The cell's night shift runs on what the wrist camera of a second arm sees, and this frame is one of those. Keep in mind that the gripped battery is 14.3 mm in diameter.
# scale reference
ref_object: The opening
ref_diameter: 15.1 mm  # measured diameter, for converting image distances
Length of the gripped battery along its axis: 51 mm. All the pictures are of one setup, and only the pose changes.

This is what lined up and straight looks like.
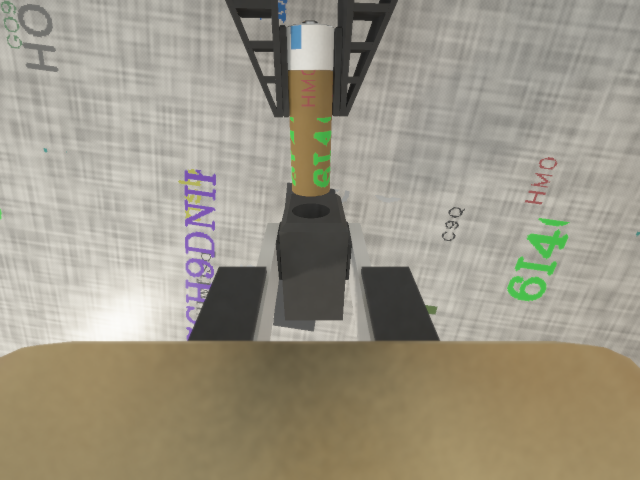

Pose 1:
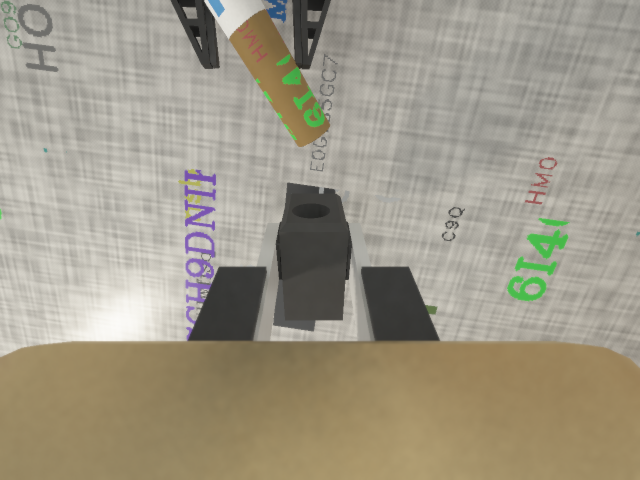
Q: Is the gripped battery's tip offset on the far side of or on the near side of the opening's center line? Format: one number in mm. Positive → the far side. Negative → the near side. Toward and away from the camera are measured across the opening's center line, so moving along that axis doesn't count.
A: +8.4
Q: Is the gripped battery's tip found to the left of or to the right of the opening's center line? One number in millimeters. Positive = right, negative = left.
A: +1.3
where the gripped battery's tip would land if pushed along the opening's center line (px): (314, 202)
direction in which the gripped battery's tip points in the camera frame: [0.53, 0.69, 0.49]

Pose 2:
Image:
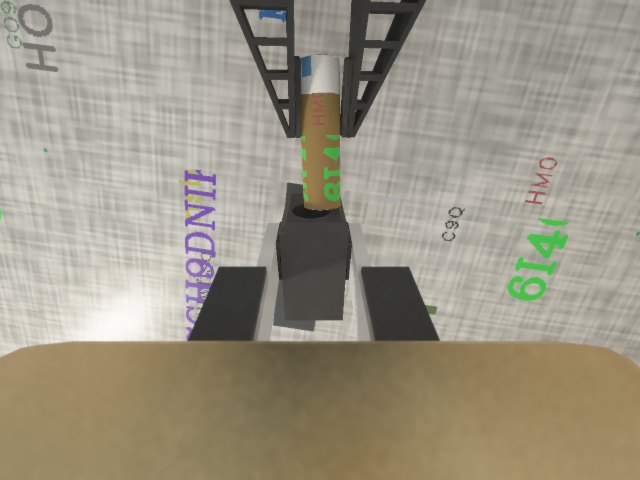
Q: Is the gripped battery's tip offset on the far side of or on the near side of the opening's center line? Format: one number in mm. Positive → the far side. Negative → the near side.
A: +0.4
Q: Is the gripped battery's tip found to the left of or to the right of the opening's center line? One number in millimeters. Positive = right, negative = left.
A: +4.4
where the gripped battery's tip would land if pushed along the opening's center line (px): (322, 210)
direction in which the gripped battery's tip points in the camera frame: [0.04, 0.95, 0.32]

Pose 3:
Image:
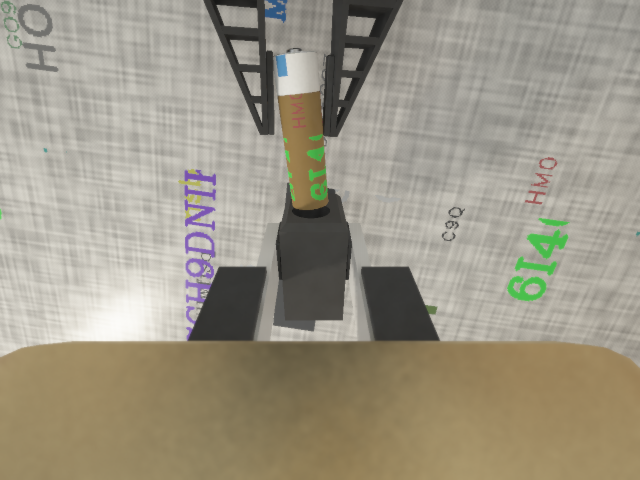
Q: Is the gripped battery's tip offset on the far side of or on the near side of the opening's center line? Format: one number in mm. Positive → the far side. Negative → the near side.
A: +2.3
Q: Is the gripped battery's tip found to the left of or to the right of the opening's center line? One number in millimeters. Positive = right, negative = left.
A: -0.2
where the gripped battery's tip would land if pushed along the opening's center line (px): (310, 208)
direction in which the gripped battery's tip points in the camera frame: [0.09, 0.87, 0.49]

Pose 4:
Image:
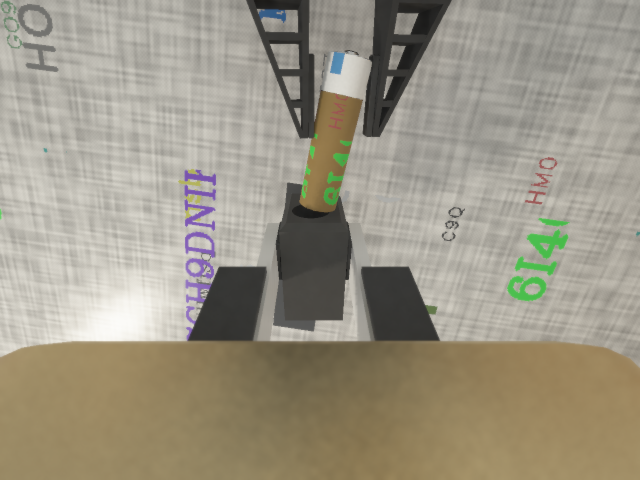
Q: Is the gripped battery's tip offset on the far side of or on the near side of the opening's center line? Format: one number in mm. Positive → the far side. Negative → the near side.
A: +0.2
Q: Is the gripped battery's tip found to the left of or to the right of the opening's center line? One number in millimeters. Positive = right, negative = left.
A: +2.5
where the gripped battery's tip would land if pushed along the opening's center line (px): (317, 210)
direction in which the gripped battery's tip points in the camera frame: [-0.20, 0.87, 0.45]

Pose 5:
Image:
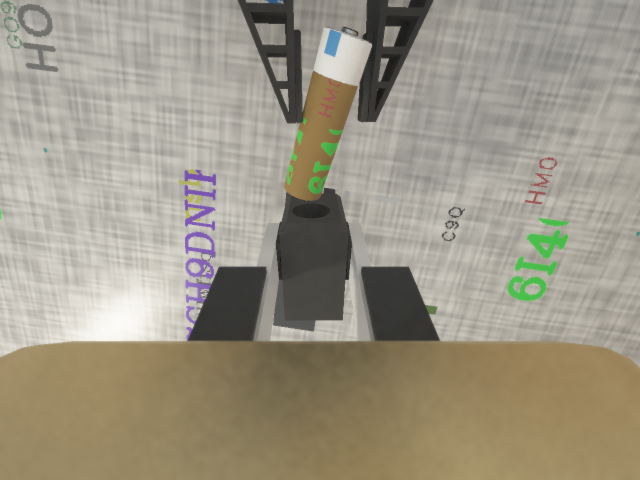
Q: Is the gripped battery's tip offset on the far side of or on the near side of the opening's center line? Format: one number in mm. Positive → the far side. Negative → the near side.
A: -0.4
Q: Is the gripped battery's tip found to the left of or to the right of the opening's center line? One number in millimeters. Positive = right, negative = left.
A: -3.3
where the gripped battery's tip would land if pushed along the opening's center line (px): (302, 211)
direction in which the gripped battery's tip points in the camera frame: [-0.28, 0.77, 0.58]
